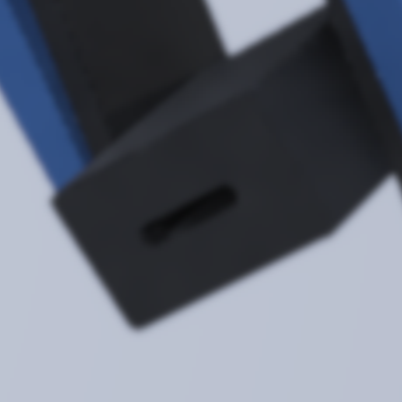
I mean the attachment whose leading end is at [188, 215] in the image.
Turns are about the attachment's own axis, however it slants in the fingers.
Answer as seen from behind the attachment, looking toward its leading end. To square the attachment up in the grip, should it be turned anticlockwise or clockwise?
Anticlockwise
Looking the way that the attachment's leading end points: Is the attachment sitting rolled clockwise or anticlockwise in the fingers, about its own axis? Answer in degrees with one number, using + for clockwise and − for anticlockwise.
12.2
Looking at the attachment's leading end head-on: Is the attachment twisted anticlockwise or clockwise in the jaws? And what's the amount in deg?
Anticlockwise, 12.2°
